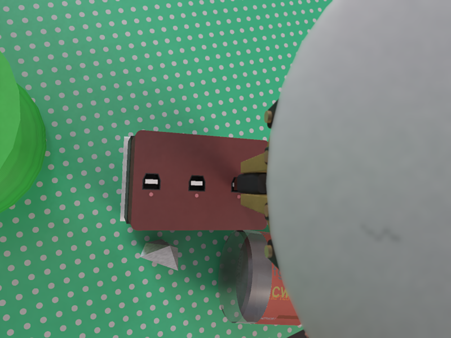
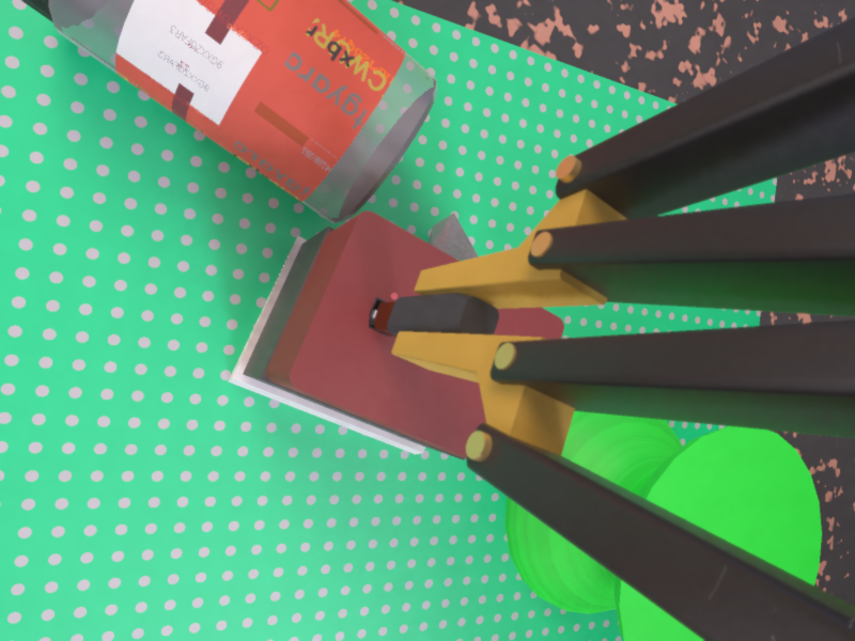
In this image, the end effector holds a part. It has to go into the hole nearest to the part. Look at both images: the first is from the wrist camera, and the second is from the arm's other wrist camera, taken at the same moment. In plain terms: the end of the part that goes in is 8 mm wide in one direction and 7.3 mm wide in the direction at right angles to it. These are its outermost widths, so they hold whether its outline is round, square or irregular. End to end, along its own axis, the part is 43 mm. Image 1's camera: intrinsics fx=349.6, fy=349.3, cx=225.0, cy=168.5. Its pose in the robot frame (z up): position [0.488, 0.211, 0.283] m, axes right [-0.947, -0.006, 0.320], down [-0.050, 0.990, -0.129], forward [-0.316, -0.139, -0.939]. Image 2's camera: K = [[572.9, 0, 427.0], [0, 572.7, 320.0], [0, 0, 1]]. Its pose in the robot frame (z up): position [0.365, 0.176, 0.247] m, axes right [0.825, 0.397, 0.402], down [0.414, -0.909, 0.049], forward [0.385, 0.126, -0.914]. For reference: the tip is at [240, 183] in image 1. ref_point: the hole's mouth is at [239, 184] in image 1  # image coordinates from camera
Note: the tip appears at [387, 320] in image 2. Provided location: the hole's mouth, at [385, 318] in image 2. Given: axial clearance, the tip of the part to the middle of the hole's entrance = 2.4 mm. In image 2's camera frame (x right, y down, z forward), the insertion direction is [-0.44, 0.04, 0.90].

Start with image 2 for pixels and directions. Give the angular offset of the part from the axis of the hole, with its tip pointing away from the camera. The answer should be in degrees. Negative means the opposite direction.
-4
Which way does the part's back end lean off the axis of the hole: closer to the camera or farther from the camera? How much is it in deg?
farther, 4 deg
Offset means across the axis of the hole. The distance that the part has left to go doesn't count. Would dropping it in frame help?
No
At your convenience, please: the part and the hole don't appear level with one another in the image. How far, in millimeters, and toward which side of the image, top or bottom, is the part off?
Toward the bottom, 0.7 mm
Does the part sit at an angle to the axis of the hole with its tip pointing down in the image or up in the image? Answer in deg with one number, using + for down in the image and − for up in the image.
-3
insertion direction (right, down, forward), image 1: [-0.32, 0.03, 0.95]
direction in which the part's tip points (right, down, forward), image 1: [-0.23, 0.04, 0.97]
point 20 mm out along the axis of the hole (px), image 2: [415, 314]
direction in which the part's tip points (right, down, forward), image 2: [-0.51, 0.00, 0.86]
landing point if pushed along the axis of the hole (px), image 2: [384, 320]
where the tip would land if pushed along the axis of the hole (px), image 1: [239, 183]
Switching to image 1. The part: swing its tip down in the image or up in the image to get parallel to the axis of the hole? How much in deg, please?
up, 1 deg
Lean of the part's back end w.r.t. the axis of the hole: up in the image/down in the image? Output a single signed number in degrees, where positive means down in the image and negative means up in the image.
-1
